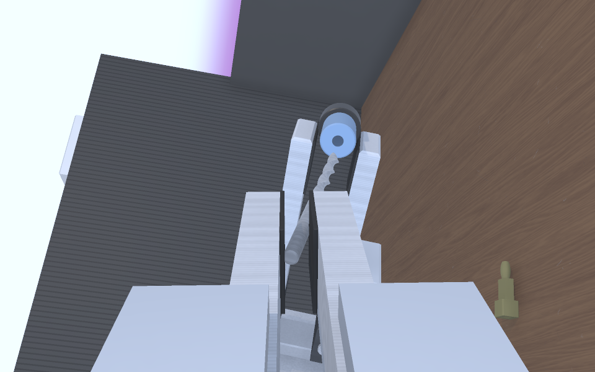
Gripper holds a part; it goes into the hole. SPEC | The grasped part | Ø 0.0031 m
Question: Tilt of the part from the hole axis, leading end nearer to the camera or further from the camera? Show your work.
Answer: If it were straight, the part would be seen about 16° from end-on
It's seen about 21° from end-on
Its rear end leans 21 - 16 = 5° further from the camera, so its leading end points nearer to the camera
Answer: Nearer

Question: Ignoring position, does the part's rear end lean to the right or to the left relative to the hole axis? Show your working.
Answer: Leading end at (334,157)
50 mm back along its center line: (298,240)
If it were straight, that would be at (325,228)
The difference has a component of 25.5 px to the left
At about 5.01 px/mm, that's 25.5 / 5.01 = 5.1 mm
Its rear end leans asin(5.1 / 50) = 6° that way, so its leading end points to the right
Answer: Left

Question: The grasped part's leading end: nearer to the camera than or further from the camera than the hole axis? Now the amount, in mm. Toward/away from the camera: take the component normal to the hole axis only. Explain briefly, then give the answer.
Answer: Leading end at (334,157), hole at (337,141)
Gap along the axis ≈ 12.7 mm
Pushed straight in, it lands at (336,145)
Its miss has a component of 4.7 px further from the camera
Scale that way ≈ 3.24 px/mm
Offset = 4.7 / 3.24 = 1.5 mm
Answer: Further, 1.5 mm

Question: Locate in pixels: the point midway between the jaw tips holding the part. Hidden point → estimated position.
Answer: (296,228)

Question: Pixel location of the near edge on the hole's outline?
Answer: (338,135)

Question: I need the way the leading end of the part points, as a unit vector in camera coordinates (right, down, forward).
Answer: [0.20, -0.38, 0.90]

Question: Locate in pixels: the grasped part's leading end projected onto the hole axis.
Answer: (336,152)
